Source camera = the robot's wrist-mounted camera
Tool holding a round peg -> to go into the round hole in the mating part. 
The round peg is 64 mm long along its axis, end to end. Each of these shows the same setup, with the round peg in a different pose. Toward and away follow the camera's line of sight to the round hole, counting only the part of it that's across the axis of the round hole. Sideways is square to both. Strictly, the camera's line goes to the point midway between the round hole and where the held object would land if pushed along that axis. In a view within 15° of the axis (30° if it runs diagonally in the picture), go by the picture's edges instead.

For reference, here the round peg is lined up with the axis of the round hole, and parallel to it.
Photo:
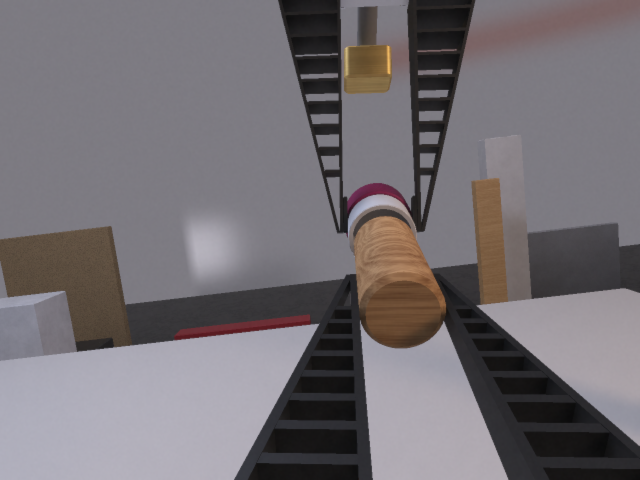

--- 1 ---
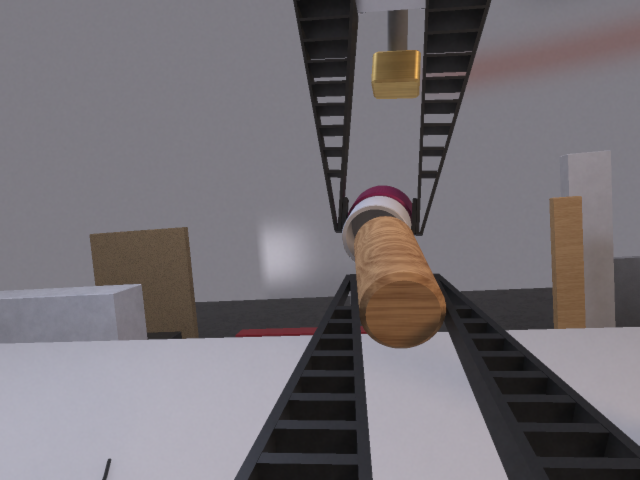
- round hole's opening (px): (375, 238)

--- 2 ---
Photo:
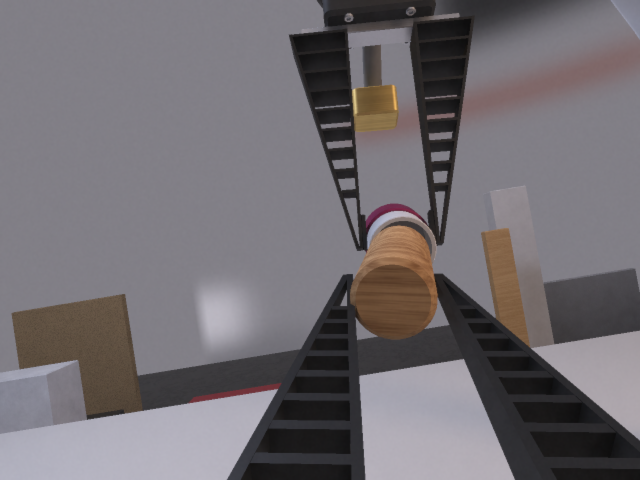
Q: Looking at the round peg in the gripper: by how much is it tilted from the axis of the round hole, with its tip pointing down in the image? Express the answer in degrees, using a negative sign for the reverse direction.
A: 0
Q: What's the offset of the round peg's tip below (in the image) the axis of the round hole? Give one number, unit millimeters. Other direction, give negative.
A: 0.0
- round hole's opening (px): (402, 249)

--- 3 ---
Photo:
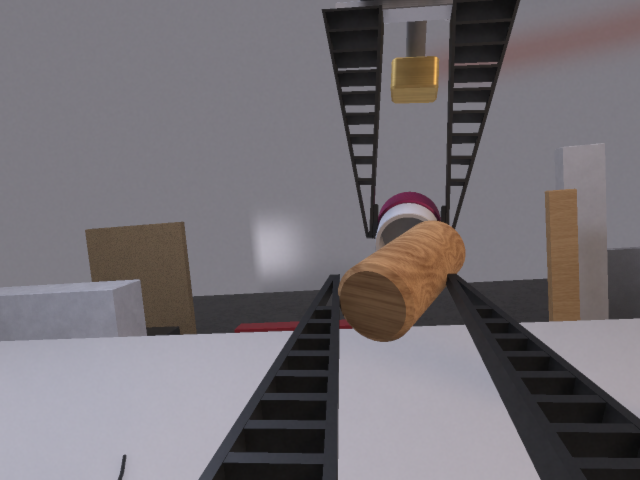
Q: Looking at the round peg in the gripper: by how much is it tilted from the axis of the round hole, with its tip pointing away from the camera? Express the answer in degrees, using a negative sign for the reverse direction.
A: 3
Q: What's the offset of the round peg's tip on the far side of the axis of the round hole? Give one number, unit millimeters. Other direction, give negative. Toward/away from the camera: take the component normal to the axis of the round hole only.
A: -3.7
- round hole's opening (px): (407, 244)

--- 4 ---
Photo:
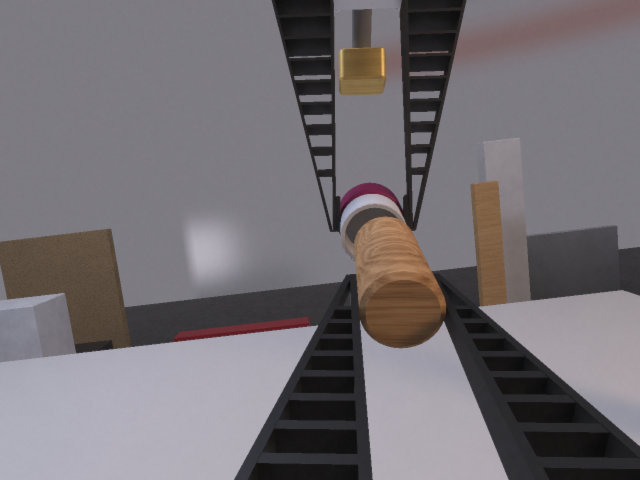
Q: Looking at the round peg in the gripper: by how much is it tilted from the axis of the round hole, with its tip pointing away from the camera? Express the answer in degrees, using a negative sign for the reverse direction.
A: 0
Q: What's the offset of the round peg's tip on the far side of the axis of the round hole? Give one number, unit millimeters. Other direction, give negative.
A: 1.0
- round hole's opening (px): (374, 236)

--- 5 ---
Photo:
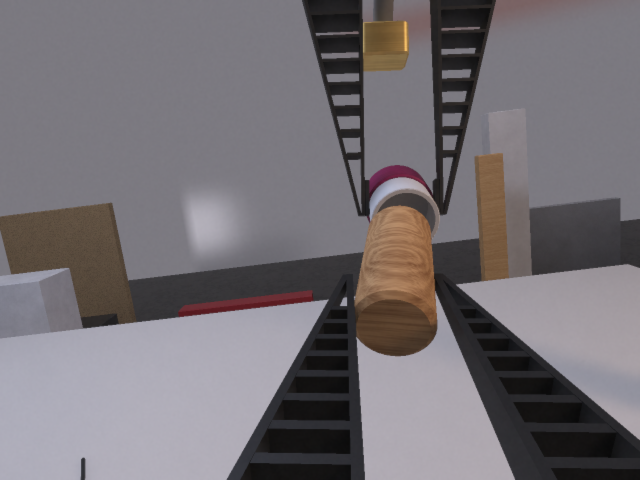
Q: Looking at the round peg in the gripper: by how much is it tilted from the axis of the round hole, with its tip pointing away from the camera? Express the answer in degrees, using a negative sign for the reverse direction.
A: -4
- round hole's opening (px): (405, 221)

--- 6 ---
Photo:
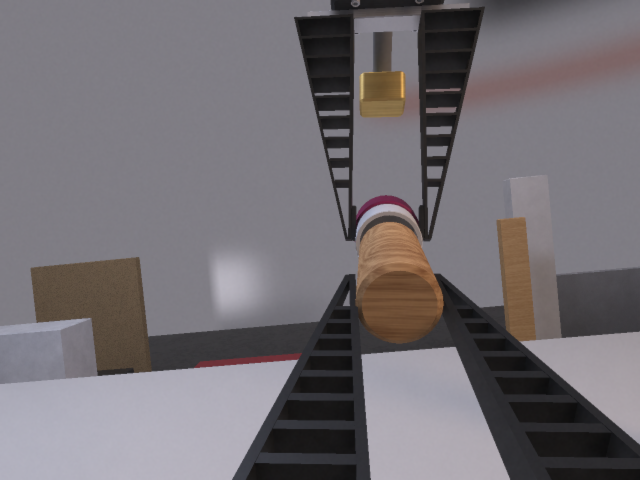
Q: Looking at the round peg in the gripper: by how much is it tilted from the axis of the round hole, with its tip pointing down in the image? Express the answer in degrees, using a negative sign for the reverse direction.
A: 0
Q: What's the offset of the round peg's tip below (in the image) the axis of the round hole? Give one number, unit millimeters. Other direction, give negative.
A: -0.1
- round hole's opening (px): (388, 243)

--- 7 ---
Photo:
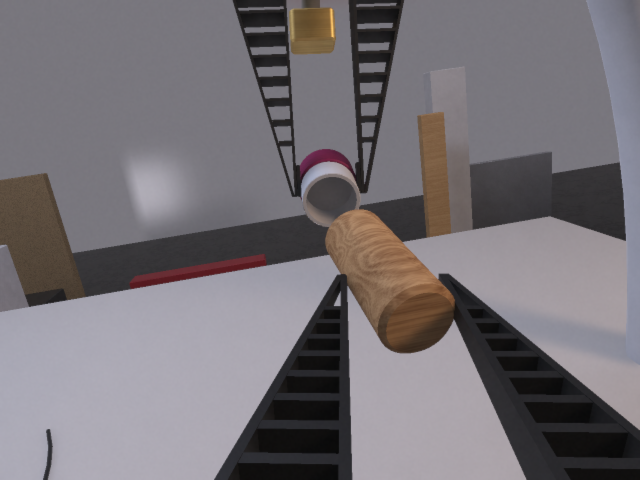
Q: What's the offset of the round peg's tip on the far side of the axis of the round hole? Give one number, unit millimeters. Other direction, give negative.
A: -2.0
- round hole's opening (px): (331, 201)
